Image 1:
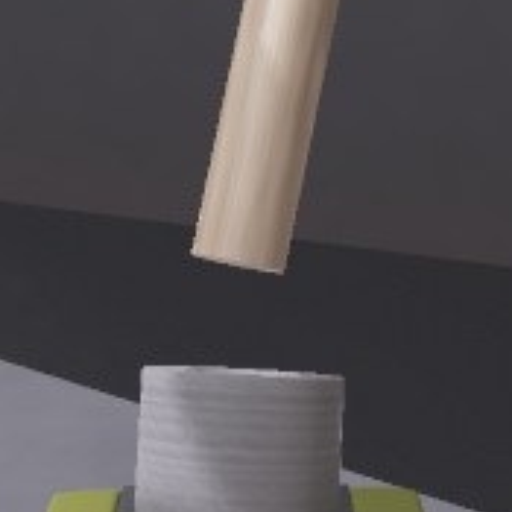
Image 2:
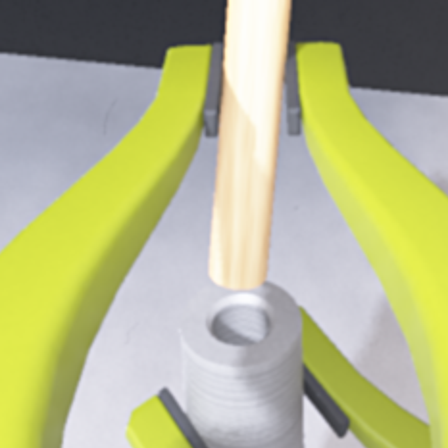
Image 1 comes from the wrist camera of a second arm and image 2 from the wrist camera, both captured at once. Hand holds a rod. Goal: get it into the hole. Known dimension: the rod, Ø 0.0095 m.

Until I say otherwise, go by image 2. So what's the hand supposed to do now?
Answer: Swing the rod's tail end 6.4° left and 5.4° closer to the camera, pivoting on its tip. Move the rod 2.0 mm farther from the camera. Then slide it straight in.
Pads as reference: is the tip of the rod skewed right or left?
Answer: Left
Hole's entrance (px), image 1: (243, 372)
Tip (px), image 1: (237, 263)
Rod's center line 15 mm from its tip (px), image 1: (267, 119)
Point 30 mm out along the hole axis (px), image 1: (260, 81)
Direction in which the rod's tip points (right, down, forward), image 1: [-0.20, 0.98, -0.08]
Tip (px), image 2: (238, 271)
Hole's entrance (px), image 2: (240, 319)
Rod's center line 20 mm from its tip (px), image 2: (247, 156)
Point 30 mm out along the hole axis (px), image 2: (233, 161)
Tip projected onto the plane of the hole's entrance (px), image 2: (240, 327)
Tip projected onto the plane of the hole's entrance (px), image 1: (231, 372)
